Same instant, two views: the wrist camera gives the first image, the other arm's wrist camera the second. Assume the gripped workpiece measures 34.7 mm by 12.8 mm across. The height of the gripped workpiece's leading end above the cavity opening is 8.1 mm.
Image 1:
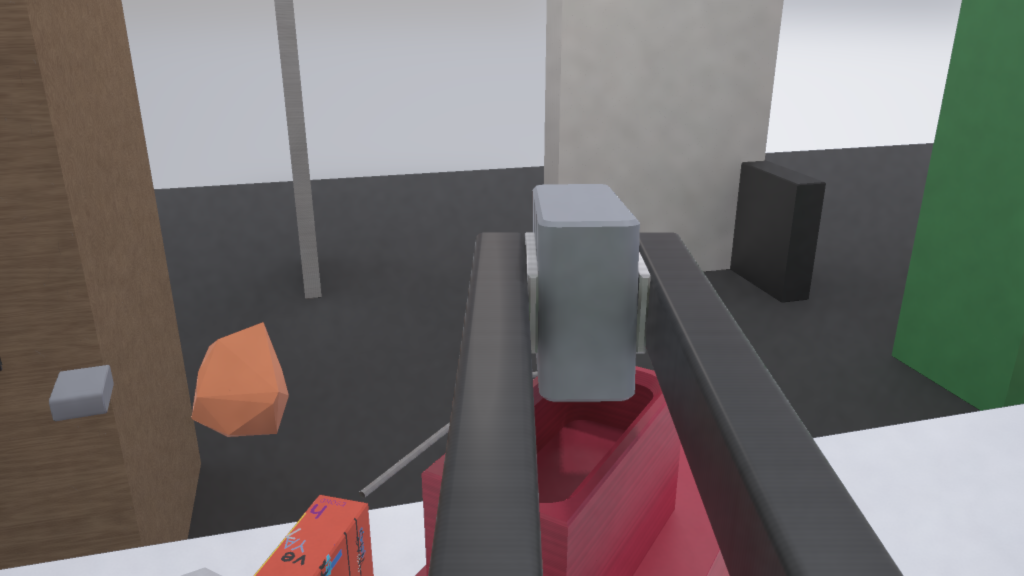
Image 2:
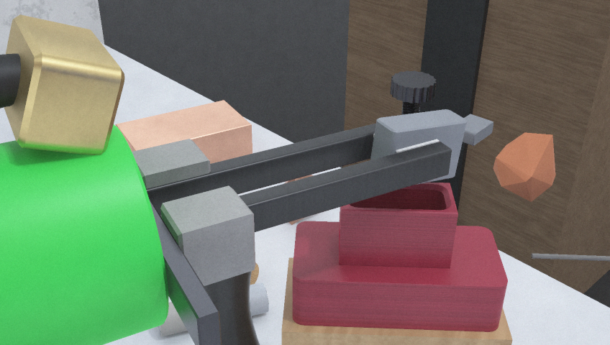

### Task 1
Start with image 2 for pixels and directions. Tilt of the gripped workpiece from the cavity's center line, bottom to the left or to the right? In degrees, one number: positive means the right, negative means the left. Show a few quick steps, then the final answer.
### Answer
Bottom at x=411, y=176
20 mm back along its center line: x=420, y=129
If it were straight, that would be at x=416, y=130
The difference has a component of 4.1 px to the right
At about 2.72 px/mm, that's 4.1 / 2.72 = 1.5 mm
Its back end leans asin(1.5 / 20) = 4° that way, so its bottom points to the left
So: -4

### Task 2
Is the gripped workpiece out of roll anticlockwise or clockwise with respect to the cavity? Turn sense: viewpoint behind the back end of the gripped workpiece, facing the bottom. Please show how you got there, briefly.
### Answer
Across its bottom, its midline runs from x=375, y=183 to x=445, y=170
Matched to the cavity, that would run from x=368, y=172 to x=454, y=181
So it's rolled about 31° anticlockwise
So: Anticlockwise

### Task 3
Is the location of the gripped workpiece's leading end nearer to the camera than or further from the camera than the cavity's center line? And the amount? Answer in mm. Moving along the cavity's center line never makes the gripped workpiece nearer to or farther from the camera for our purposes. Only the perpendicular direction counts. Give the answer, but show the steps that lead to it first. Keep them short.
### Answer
Image 2: bottom at x=411, y=176, cavity at x=397, y=195
Image 1: bottom at x=577, y=356, cavity at x=568, y=419
Let g be the gap along the axis, d the offset away from image 2's camera, and s the offset to the right in image 2
s ≈ 4.8 mm
In image 2 it looks 7.7 mm out along the axis: 0.84 g + 0.53 d - 0.01 s = 7.7
In image 1 it looks 1.2 mm across the axis (right is positive): -0.83 d + 0.55 s = 1.2
Solving: g = 8.1 mm, d = 1.7 mm
So: Further, 1.7 mm

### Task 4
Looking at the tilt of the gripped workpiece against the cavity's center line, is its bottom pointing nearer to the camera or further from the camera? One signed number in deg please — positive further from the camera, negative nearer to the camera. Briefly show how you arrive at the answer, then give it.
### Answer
If it were straight, the gripped workpiece would be seen about 59° from end-on
It's seen about 64° from end-on
Its back end leans 64 - 59 = 5° further from the camera, so its bottom points nearer to the camera
So: -5

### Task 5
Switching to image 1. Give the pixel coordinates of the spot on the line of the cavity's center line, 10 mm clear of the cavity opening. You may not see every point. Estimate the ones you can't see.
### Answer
x=569, y=359

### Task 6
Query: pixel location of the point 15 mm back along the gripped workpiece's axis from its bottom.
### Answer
x=578, y=261

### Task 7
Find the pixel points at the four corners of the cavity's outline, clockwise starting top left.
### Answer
x=455, y=466, x=576, y=359, x=660, y=381, x=556, y=501

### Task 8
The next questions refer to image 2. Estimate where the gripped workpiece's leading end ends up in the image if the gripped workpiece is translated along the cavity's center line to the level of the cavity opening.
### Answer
x=409, y=194

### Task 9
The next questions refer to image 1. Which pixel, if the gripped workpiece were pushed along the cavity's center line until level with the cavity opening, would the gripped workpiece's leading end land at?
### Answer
x=576, y=403
